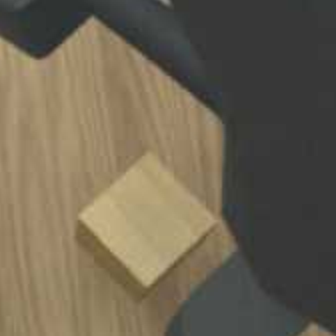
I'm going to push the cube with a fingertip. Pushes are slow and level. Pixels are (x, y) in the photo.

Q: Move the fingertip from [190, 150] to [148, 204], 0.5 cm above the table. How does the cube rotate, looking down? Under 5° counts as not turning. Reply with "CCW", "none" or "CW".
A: CCW
